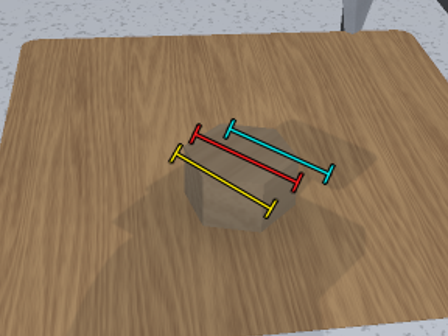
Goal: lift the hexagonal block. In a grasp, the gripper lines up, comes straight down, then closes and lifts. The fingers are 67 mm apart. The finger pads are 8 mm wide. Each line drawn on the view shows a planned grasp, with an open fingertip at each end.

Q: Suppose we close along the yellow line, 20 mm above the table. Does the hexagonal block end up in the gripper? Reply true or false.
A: true
